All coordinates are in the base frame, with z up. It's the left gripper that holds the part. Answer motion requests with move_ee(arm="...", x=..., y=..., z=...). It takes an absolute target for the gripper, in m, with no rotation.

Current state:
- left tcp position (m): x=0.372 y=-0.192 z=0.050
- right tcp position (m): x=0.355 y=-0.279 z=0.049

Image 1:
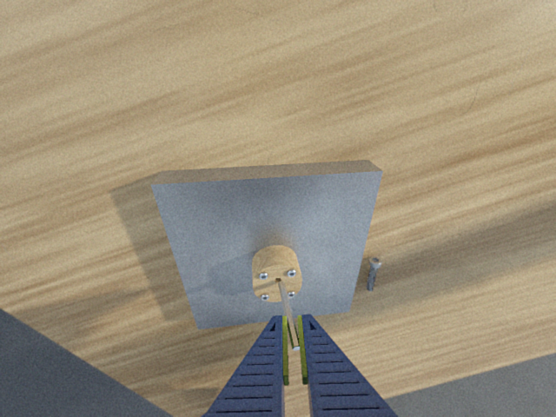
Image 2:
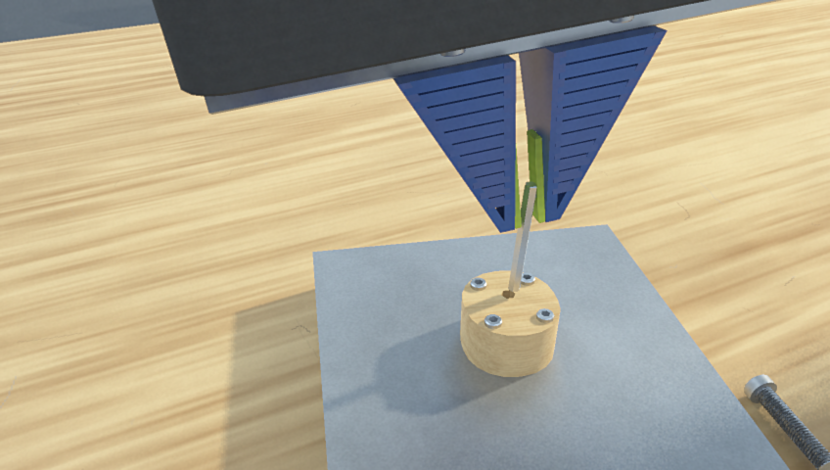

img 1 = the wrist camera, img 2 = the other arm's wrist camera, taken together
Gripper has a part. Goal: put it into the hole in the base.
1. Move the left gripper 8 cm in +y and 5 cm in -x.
move_ee(arm="left", x=0.322, y=-0.112, z=0.050)
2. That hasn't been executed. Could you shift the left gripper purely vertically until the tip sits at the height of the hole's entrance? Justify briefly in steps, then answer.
Now at x=0.372 y=-0.192 z=0.050
Move by x=0.000 y=0.000 z=-0.002
x: 0.372 + 0.000 = 0.372
y: -0.192 + 0.000 = -0.192
z: 0.050 - 0.002 = 0.048
Answer: move_ee(arm="left", x=0.372, y=-0.192, z=0.048)
